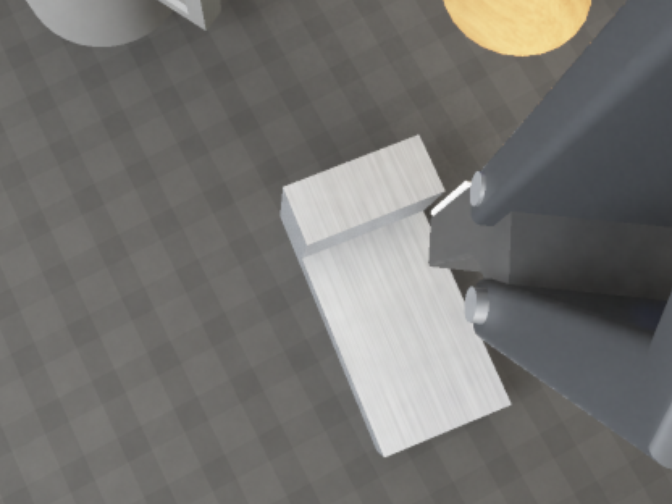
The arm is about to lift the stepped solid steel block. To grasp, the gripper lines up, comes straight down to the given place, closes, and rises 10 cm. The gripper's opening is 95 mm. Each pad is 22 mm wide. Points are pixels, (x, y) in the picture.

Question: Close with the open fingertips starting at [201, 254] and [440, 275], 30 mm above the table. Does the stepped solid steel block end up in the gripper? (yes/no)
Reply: no
